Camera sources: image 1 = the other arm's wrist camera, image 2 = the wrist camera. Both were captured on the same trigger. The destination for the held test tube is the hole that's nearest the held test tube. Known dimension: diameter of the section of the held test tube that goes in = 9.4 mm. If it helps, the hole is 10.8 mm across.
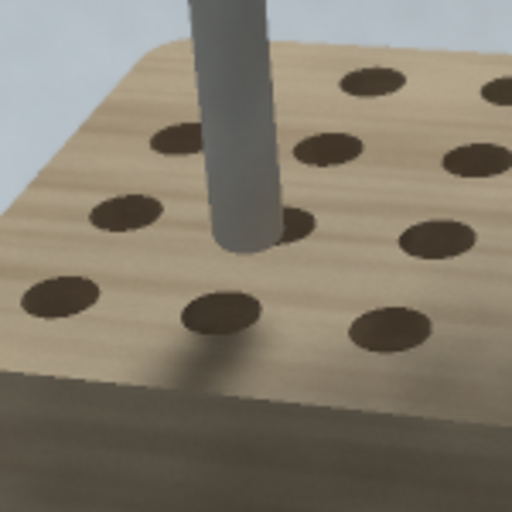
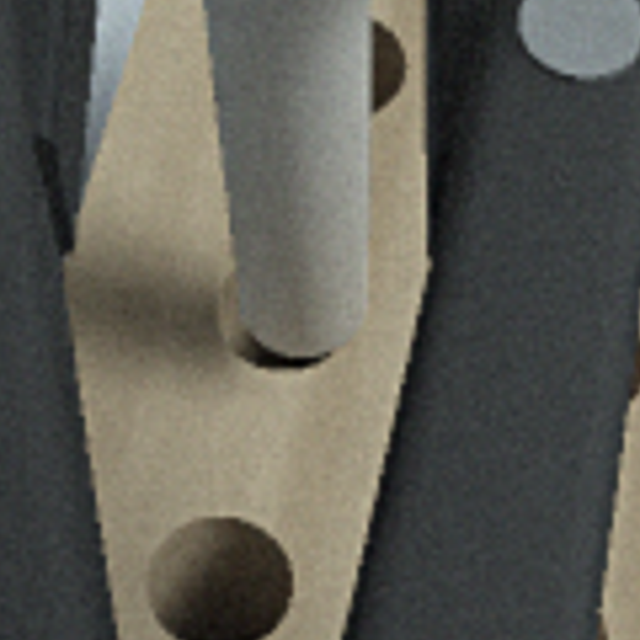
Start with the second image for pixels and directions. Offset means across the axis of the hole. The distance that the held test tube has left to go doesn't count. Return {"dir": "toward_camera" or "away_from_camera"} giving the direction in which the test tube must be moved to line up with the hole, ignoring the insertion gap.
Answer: {"dir": "away_from_camera"}

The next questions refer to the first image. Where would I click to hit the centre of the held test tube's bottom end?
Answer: (248, 237)

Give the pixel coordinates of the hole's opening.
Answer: (221, 312)

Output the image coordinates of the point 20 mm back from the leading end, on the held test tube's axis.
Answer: (236, 99)

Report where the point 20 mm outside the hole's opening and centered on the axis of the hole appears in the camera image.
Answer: (204, 179)

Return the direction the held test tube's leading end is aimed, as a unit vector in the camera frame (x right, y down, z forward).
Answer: [0.06, 0.87, 0.49]

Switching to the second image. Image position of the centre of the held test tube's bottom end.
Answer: (304, 303)

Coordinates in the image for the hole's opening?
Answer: (285, 309)

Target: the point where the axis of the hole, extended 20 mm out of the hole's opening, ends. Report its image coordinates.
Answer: (280, 187)

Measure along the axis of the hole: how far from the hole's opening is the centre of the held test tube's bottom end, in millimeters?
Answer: 10 mm

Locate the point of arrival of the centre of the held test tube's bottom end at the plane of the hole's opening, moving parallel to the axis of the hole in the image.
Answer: (305, 361)

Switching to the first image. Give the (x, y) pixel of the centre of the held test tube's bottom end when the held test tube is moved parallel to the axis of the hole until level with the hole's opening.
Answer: (256, 306)

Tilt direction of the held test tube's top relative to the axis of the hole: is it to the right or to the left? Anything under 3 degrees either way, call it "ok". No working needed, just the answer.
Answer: ok

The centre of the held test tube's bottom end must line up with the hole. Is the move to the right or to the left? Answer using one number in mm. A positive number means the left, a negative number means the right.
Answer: 5
